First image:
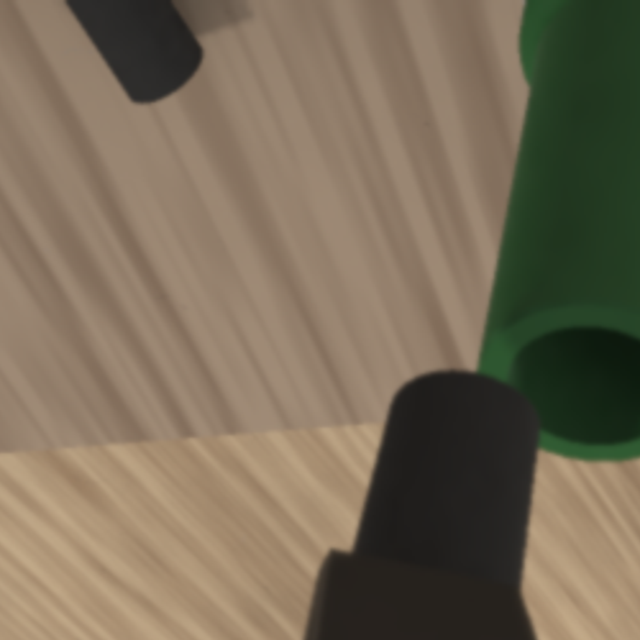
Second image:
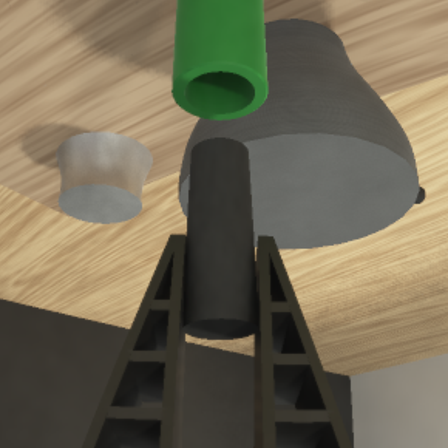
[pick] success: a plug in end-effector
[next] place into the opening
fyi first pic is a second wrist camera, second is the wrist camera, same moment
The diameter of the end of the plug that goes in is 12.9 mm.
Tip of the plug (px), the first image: [464, 422]
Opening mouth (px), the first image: [592, 388]
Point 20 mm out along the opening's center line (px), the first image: [563, 589]
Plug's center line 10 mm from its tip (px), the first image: [444, 525]
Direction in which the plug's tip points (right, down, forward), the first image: [0.15, -0.85, 0.50]
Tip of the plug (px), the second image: [219, 153]
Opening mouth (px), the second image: [219, 93]
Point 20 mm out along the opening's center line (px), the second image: [220, 180]
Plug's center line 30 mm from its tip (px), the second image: [220, 291]
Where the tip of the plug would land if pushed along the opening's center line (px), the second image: [219, 122]
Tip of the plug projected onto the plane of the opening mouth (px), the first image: [479, 346]
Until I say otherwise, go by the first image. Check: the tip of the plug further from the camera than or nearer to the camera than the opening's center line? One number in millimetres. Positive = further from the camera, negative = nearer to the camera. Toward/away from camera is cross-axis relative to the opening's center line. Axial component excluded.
-2.6
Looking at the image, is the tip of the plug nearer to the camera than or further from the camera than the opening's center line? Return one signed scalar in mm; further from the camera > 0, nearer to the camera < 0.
-2.6
